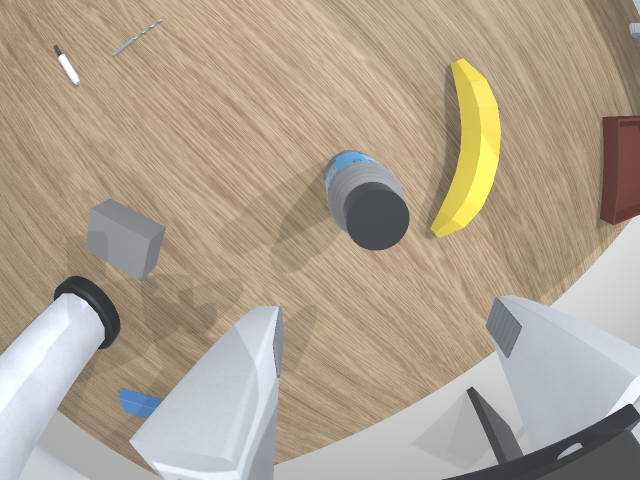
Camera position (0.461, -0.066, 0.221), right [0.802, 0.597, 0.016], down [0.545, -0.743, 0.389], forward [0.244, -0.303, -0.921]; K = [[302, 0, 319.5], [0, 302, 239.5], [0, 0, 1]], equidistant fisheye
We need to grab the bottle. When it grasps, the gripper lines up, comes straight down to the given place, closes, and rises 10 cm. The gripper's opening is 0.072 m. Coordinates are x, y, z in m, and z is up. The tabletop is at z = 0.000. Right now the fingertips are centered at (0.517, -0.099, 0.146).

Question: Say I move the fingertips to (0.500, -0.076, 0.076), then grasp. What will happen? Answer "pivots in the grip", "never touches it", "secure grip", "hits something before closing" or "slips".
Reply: secure grip

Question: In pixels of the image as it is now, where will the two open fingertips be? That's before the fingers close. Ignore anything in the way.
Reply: (293, 183) and (434, 185)

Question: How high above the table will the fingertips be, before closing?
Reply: 0.076 m

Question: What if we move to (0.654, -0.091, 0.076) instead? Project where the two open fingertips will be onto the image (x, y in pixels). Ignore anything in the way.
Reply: (466, 335) and (540, 324)

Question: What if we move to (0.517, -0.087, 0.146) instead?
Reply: (305, 296) and (513, 286)

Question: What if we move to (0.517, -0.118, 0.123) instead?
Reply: (263, 315) and (433, 311)

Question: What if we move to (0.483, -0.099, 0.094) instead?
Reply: (232, 212) and (392, 211)

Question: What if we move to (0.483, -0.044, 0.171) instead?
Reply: (289, 94) and (603, 137)

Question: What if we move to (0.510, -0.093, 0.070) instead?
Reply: (293, 217) and (424, 217)

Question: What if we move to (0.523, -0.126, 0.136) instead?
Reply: (261, 354) and (438, 348)
